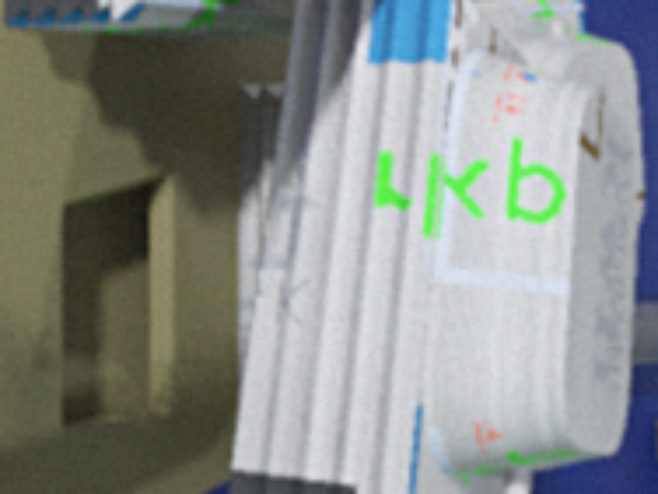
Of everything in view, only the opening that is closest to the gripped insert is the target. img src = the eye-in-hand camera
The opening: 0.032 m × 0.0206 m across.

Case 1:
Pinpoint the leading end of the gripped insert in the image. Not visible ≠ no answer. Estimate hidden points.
(291, 255)

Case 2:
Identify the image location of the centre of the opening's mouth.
(120, 306)

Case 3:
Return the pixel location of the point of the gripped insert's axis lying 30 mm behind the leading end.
(528, 268)

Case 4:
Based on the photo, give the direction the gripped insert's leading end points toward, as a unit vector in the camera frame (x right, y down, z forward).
[-0.92, 0.02, 0.39]

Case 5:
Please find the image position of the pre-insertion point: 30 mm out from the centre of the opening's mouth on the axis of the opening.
(322, 322)

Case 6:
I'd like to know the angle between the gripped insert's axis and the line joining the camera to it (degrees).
63 degrees

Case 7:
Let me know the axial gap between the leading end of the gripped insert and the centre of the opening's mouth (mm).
24.6 mm

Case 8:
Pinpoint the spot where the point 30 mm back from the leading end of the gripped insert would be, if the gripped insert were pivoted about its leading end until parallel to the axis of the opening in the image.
(521, 267)

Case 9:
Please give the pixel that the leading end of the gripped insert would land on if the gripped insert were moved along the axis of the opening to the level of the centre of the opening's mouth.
(130, 246)

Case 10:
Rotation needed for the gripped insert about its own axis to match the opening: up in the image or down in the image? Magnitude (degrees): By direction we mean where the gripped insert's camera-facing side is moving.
Down, 16 degrees

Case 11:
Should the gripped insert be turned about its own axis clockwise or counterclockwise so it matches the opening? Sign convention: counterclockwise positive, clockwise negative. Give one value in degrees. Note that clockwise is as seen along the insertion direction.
16

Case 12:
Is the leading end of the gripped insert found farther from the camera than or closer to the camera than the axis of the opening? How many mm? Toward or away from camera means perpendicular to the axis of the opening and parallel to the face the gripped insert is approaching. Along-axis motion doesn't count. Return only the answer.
Farther, 0.7 mm

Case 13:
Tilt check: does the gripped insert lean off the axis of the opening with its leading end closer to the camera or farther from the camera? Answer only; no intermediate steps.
Closer
